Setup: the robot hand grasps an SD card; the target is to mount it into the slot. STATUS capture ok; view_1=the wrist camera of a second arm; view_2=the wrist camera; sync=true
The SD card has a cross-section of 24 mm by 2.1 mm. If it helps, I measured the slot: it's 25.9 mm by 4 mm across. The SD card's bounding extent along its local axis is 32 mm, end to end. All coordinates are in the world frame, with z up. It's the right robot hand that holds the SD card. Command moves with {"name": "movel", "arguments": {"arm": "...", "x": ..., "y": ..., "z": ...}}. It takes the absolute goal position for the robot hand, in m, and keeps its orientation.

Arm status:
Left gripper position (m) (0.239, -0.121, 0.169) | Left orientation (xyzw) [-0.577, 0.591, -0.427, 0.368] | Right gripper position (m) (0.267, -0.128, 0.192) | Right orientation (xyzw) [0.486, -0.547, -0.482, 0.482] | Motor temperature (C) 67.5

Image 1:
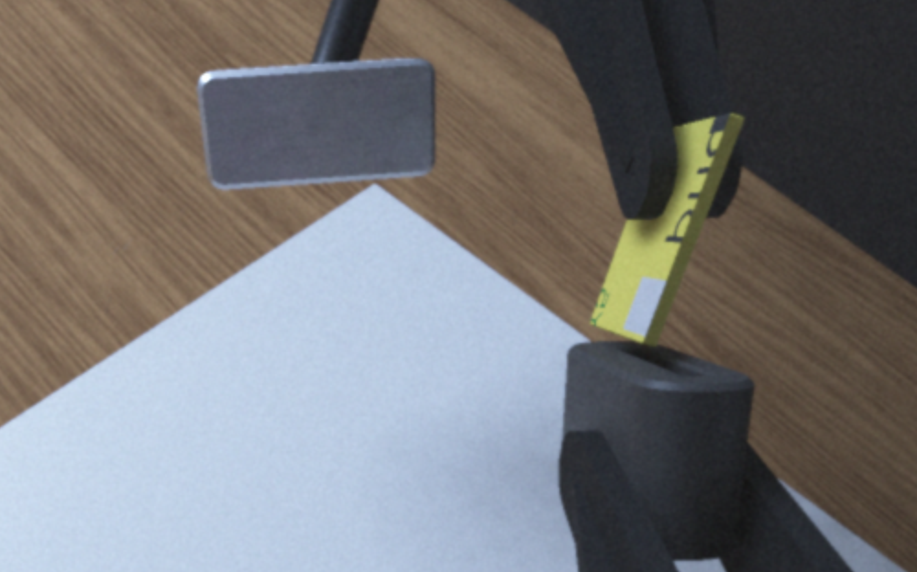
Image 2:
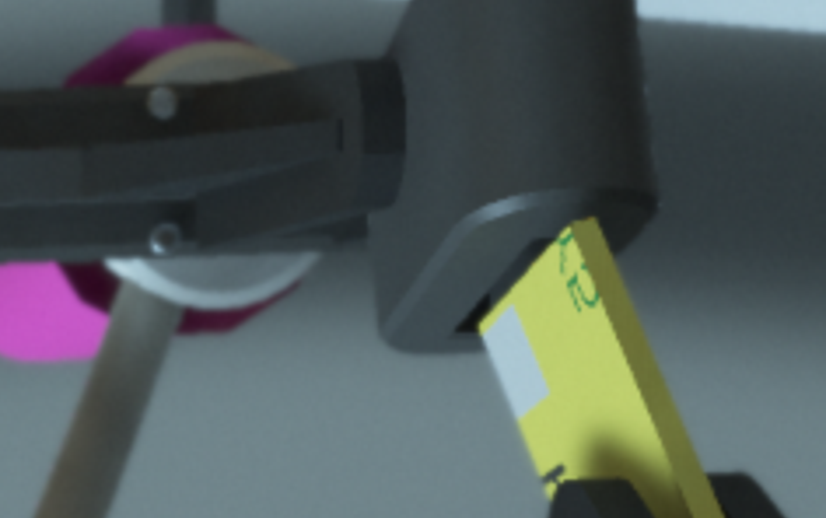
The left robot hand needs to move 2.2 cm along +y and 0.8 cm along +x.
{"name": "movel", "arguments": {"arm": "left", "x": 0.247, "y": -0.099, "z": 0.169}}
